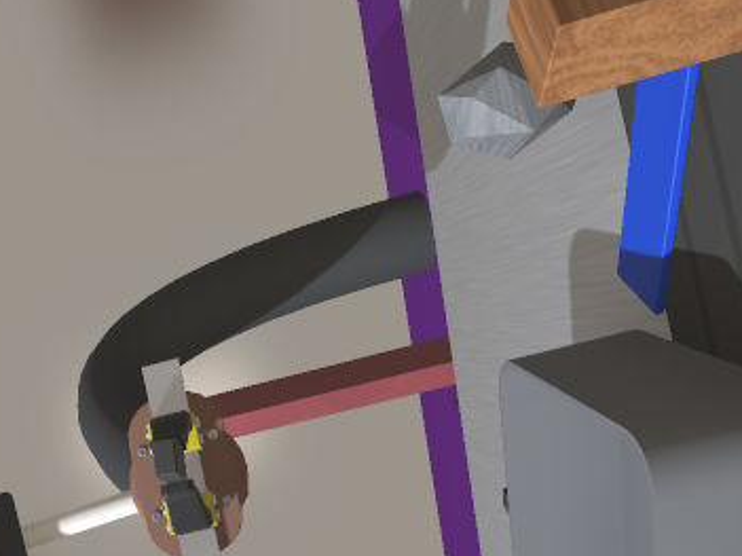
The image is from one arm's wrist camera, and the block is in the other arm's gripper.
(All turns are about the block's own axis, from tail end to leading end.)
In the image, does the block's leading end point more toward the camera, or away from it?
Toward
